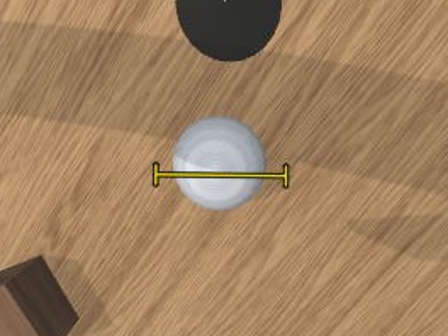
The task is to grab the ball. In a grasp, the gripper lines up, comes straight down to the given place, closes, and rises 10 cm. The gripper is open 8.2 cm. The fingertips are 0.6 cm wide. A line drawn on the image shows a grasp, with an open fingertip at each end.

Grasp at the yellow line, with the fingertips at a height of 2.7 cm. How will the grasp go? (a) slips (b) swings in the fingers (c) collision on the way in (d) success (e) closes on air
d
